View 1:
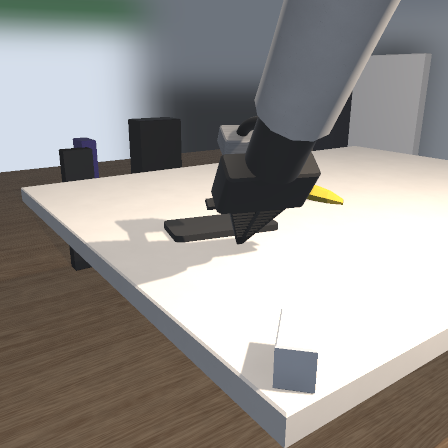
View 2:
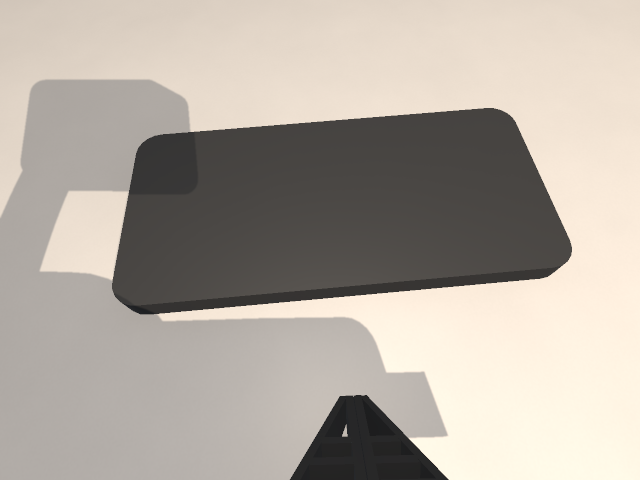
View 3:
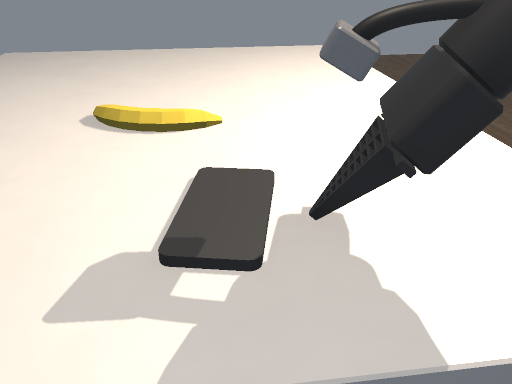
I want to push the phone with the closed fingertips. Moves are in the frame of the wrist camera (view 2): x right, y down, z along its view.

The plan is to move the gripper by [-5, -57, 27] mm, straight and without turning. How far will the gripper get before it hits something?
About 34 mm

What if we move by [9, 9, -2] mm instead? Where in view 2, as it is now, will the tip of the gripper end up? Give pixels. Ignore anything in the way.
[383, 439]

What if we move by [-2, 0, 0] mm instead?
[346, 407]
